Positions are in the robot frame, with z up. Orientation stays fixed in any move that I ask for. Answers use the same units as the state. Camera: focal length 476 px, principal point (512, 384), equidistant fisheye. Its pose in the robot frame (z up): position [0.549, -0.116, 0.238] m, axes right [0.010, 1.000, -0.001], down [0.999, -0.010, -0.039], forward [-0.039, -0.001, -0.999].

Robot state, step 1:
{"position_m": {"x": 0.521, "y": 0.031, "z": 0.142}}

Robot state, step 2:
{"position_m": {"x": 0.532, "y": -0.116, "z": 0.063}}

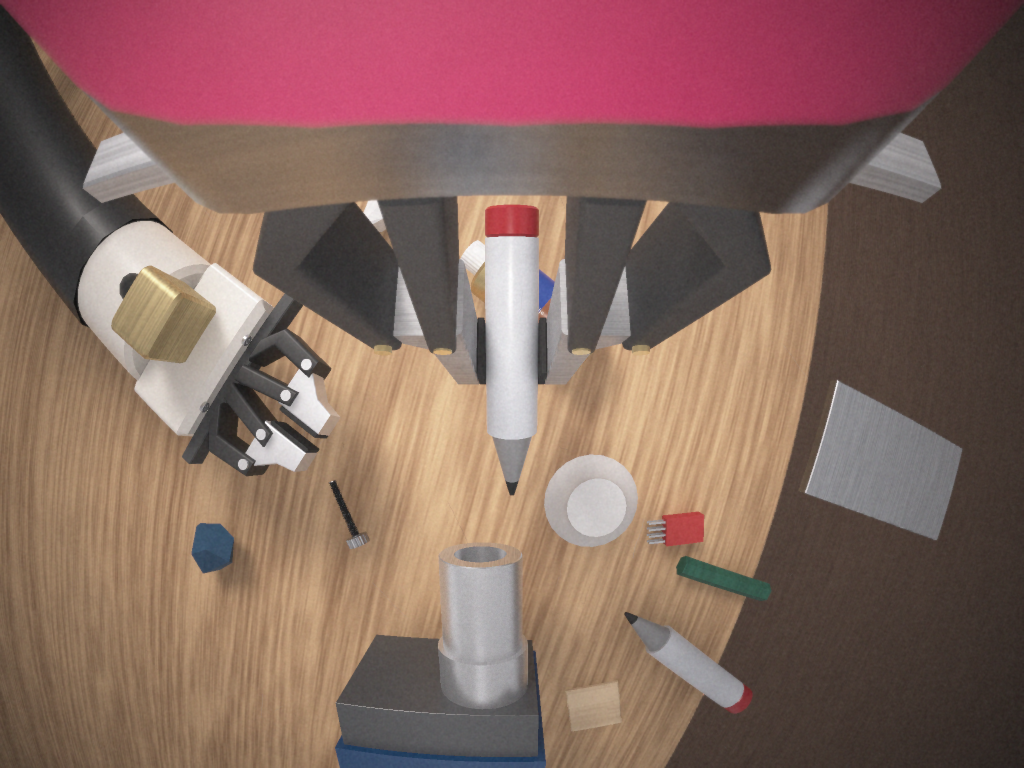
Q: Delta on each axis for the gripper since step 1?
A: {"x": 0.011, "y": -0.147, "z": -0.079}
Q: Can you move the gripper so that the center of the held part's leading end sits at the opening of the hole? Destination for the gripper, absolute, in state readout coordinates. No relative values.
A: {"x": 0.551, "y": -0.128, "z": 0.079}
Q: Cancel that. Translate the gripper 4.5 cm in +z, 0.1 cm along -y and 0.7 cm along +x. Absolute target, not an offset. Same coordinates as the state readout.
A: {"x": 0.539, "y": -0.117, "z": 0.108}
